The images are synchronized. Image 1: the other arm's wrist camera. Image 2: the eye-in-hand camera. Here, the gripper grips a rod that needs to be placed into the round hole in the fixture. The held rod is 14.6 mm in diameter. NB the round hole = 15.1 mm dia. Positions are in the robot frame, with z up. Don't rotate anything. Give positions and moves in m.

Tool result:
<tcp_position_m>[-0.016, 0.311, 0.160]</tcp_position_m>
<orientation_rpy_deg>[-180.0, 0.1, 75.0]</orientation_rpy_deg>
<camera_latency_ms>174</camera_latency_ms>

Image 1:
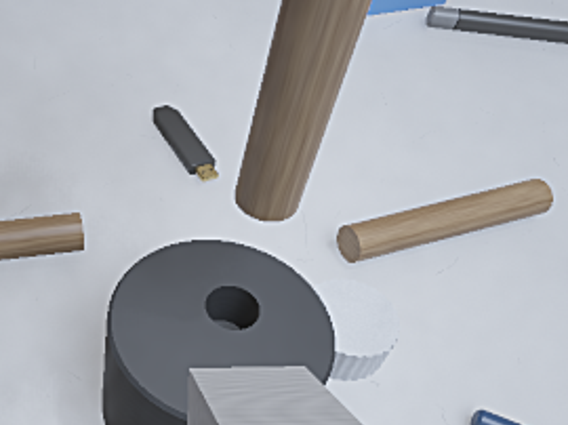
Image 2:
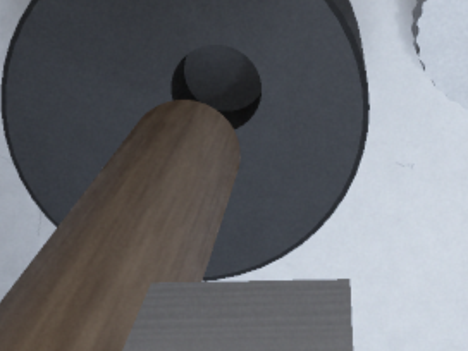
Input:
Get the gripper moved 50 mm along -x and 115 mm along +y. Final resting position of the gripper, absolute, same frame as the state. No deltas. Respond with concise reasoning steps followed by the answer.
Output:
Now at [-0.016, 0.311, 0.160]
Move by [-0.050, 0.115, 0.000]
x: -0.016 - 0.050 = -0.066
y: 0.311 + 0.115 = 0.426
z: 0.160 + 0.000 = 0.160
So: [-0.066, 0.426, 0.160]

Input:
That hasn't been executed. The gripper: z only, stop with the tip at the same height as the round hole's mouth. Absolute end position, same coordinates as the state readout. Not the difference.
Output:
[-0.016, 0.311, 0.117]
